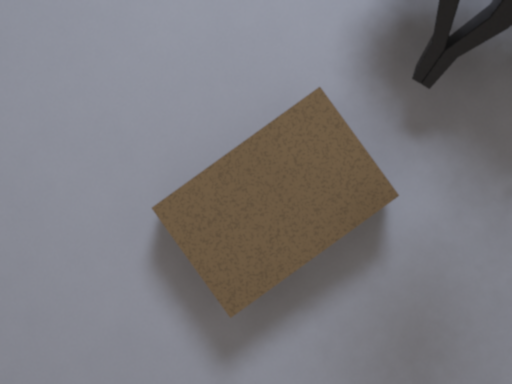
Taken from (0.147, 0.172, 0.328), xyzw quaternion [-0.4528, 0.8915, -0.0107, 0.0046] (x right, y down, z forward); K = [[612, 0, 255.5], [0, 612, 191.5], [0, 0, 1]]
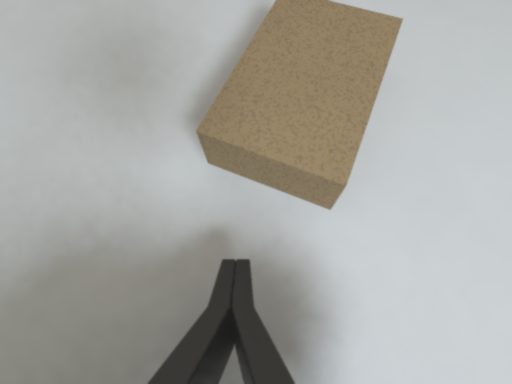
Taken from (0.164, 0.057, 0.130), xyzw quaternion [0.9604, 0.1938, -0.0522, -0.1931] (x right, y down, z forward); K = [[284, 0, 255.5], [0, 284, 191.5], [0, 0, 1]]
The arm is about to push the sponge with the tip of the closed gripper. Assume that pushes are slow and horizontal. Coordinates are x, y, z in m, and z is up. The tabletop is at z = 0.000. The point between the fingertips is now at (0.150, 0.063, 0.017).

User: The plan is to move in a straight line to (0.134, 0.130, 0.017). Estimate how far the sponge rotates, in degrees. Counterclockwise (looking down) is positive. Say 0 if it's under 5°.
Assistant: -7
